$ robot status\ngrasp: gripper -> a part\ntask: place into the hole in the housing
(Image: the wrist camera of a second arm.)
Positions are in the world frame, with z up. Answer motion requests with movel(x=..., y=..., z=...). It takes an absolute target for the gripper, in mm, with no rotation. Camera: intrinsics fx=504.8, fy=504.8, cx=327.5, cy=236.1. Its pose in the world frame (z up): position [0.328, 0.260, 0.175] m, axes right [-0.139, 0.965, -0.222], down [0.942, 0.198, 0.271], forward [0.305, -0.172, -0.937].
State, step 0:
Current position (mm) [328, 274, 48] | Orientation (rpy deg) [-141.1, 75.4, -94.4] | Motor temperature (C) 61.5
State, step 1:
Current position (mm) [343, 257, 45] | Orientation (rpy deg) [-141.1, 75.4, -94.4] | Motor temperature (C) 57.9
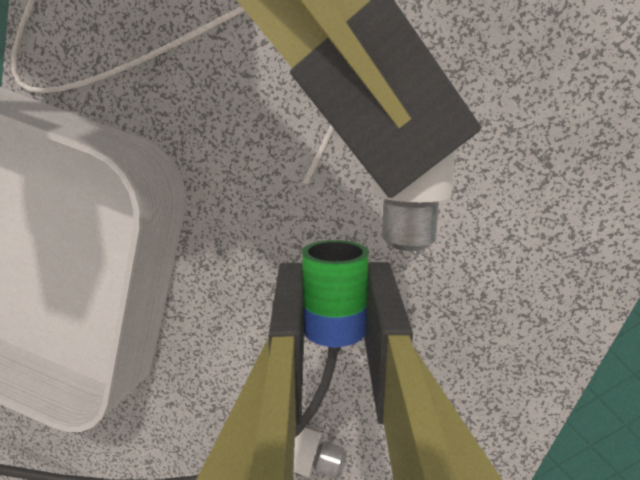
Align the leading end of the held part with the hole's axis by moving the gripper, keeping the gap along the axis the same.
movel(x=346, y=238, z=49)
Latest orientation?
[-141.1, 75.4, -94.4]
